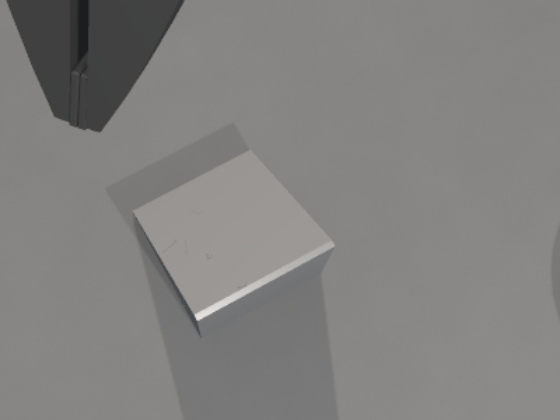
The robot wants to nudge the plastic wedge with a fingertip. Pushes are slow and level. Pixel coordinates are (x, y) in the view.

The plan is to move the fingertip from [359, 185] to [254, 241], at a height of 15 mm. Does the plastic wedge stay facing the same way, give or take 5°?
Yes
